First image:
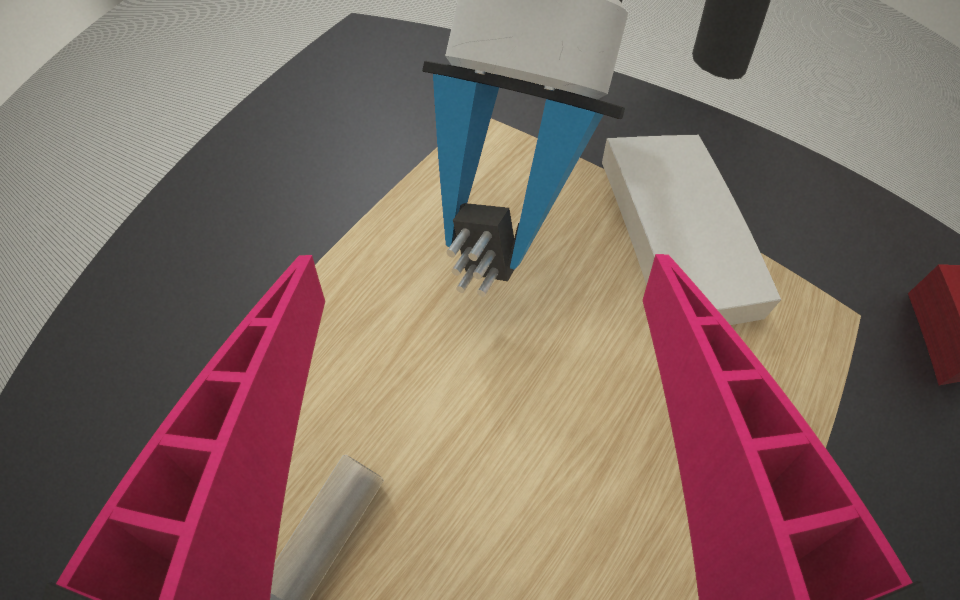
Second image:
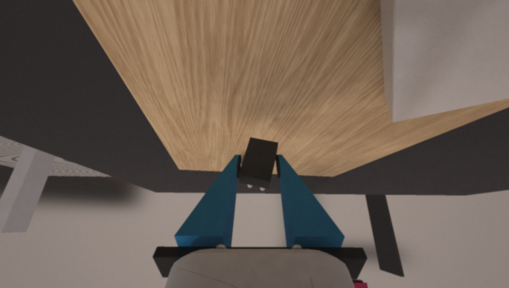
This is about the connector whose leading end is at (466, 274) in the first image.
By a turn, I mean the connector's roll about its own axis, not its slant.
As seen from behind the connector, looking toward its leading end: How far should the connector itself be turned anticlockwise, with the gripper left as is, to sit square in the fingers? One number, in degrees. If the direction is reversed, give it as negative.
13.5
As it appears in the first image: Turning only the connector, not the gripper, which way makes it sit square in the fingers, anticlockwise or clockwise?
Clockwise
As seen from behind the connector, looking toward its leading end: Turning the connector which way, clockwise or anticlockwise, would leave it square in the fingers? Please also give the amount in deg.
Anticlockwise, 13.5 degrees
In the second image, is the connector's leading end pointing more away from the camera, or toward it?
Away
